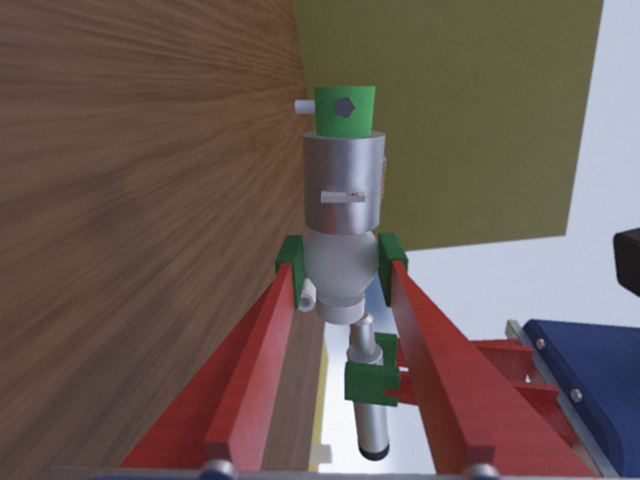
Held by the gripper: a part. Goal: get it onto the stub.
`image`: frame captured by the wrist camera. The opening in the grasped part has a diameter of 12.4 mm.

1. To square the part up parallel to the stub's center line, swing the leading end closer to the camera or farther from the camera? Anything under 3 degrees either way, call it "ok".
Closer
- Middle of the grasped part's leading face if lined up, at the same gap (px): [358, 293]
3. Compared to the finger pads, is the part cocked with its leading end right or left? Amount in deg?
Left, 2 degrees
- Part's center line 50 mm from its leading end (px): [341, 204]
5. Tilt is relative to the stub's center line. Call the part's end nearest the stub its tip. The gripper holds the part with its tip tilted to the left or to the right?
The tip is tilted to the left.
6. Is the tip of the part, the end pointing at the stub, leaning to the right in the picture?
No
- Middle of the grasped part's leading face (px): [339, 310]
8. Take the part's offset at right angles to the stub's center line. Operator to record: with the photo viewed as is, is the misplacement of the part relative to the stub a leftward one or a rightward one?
Leftward
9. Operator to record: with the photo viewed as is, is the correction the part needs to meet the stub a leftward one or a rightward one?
Rightward
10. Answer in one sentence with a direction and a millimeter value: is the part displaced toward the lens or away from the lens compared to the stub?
It is displaced 13 mm toward the lens.
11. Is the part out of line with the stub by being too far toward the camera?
Yes
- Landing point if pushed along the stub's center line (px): [342, 332]
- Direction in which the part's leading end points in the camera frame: [0.01, 0.91, 0.42]
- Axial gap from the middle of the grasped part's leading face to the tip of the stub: 13 mm
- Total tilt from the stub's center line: 8 degrees
